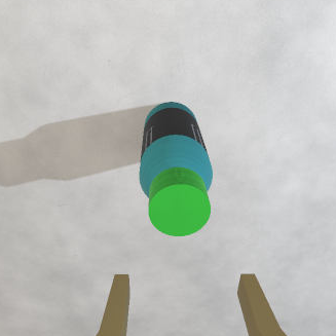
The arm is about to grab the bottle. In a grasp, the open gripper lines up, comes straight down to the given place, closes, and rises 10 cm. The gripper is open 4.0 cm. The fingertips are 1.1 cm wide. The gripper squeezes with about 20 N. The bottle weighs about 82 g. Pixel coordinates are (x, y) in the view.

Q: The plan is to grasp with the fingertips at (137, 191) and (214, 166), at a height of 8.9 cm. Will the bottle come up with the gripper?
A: Yes.
